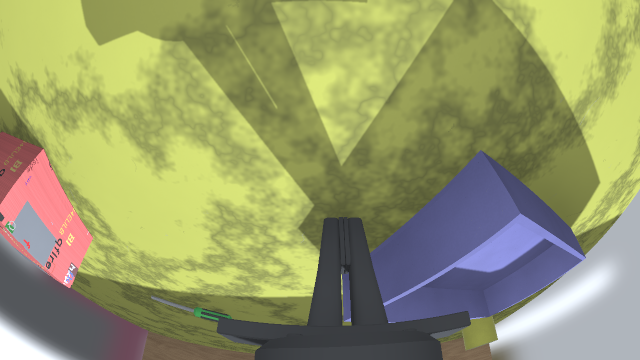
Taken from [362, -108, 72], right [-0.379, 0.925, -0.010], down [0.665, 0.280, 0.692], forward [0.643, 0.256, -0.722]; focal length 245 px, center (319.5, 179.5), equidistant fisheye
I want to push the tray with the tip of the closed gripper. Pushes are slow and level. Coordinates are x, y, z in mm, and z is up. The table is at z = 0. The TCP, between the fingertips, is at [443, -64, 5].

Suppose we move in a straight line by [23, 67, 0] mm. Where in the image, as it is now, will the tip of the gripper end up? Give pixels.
[418, 263]

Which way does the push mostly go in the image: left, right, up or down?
right

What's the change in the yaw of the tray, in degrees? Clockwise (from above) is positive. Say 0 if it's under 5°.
-8

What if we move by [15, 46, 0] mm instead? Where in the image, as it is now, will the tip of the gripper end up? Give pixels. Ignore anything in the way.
[401, 253]

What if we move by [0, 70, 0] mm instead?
[445, 246]

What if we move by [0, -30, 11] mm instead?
[275, 228]

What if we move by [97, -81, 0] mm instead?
[180, 263]
